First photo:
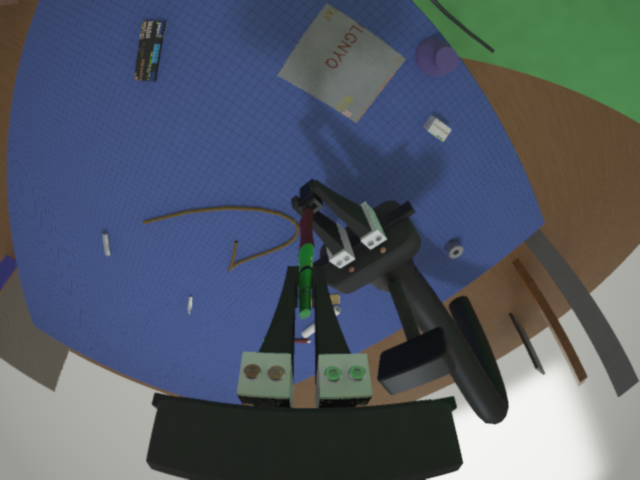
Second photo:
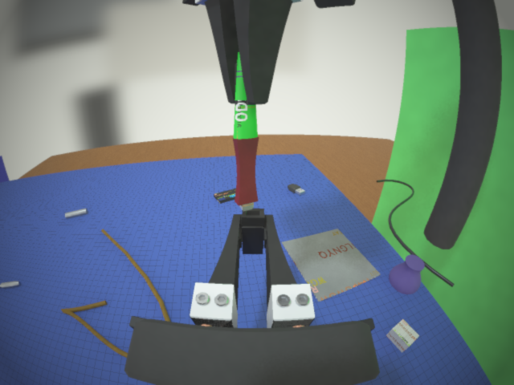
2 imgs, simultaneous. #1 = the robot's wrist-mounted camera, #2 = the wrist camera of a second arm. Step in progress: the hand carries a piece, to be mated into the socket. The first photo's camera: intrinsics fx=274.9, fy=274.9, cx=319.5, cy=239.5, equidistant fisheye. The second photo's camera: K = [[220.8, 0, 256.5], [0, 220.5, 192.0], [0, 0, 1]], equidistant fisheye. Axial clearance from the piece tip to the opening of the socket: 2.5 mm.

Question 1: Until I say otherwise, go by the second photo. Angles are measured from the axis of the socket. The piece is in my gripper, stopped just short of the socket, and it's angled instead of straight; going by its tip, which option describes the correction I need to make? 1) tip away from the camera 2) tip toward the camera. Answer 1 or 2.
1
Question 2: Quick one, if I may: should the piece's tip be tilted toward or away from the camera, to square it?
Away
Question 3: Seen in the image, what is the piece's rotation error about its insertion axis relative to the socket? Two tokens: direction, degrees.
anticlockwise 27
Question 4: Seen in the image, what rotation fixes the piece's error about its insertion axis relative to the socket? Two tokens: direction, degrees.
clockwise 27
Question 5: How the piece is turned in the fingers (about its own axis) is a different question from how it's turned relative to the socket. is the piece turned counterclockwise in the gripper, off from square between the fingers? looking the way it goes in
no
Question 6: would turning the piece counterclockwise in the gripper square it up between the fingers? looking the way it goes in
yes
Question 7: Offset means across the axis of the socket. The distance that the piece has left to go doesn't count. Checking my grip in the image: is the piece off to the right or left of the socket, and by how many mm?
Left, 4.1 mm
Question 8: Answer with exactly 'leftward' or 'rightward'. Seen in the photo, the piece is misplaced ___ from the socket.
leftward
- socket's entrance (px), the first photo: [311, 207]
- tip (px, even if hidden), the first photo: [306, 212]
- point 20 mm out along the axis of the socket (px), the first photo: [312, 223]
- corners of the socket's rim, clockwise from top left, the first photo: [304, 208], [313, 201], [318, 206], [309, 213]
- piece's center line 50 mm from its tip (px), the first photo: [305, 258]
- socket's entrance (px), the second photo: [253, 212]
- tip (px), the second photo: [246, 209]
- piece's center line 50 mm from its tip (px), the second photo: [245, 126]
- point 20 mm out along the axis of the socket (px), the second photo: [253, 183]
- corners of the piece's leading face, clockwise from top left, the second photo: [241, 208], [249, 206], [252, 209], [243, 211]
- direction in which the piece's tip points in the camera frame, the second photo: [-0.01, 0.90, 0.43]
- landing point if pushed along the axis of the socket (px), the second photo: [246, 212]
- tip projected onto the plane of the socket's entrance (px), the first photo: [306, 210]
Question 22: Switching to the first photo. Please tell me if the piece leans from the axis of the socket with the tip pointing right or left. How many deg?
right, 2 deg
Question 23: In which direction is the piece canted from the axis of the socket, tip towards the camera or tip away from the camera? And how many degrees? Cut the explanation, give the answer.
away, 1 deg
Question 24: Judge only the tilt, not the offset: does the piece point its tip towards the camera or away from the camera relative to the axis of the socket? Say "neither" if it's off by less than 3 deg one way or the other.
neither
